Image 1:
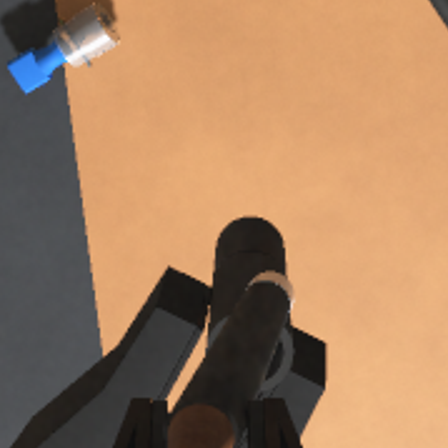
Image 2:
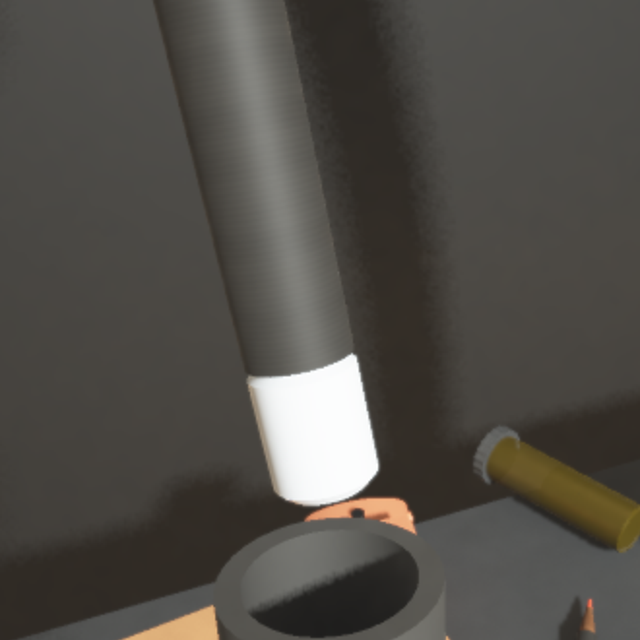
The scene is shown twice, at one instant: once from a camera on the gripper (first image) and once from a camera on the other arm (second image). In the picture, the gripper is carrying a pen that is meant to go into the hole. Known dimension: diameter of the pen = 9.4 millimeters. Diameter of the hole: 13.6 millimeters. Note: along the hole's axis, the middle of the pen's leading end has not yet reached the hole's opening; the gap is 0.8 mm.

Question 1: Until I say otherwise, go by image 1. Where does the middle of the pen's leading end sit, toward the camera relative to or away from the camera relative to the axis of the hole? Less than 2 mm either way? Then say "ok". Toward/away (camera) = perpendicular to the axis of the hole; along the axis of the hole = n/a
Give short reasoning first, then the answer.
Image 1: leading end at (270, 294), hole at (249, 352)
Image 2: leading end at (328, 485), hole at (330, 578)
Let g be the gap along the axis, d the offset away from image 1's camera, and s the offset to the right in image 1
s ≈ 4.3 mm
In image 1 it looks -11.3 mm out along the axis: 0.35 g + 0.94 d - 0.02 s = -11.3
In image 2 it looks 8.2 mm out along the axis: 0.81 g - 0.56 d + 0.18 s = 8.2
Solving: g = 0.7 mm, d = -12.2 mm
=> Toward

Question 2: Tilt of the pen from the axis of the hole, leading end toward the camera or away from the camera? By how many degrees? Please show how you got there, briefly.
If it were straight, the pen would be seen about 18° from end-on
It's seen about 11° from end-on
Its rear end leans 18 - 11 = 7° toward the camera, so its leading end points away from the camera
=> Away, 7°

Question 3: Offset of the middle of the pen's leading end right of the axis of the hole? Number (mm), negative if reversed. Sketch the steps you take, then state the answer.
Leading end at (270, 294), hole at (249, 352)
Gap along the axis ≈ 0.8 mm
Pushed straight in, it lands at (270, 293)
Its miss has a component of 22.0 px right
Scale that way ≈ 5.07 px/mm
Offset = 22.0 / 5.07 = 4.3 mm
=> 4.3

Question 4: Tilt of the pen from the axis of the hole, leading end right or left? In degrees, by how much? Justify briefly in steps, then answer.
Leading end at (270, 294)
50 mm back along its center line: (243, 349)
If it were straight, that would be at (274, 390)
The difference has a component of 30.3 px left
At about 6.34 px/mm, that's 30.3 / 6.34 = 4.8 mm
Its rear end leans asin(4.8 / 50) = 6° that way, so its leading end points right
=> Right, 6°

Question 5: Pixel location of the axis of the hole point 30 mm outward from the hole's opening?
(249, 411)

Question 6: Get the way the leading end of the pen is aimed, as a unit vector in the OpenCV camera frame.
[0.13, -0.27, 0.95]

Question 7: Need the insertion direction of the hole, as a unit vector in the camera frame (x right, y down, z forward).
[0.03, -0.39, 0.92]

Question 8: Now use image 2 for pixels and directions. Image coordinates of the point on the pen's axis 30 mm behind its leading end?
(251, 143)

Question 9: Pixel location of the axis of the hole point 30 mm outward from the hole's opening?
(301, 186)

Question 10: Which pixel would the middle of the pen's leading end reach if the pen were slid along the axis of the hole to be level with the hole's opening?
(328, 492)

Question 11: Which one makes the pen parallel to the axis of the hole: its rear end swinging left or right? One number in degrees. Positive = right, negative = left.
8

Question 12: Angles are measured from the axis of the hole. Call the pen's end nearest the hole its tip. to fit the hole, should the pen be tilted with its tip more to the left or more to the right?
left

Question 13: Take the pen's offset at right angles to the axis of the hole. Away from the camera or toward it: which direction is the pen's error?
Away from the camera.

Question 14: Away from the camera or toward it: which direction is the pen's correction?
Toward the camera.
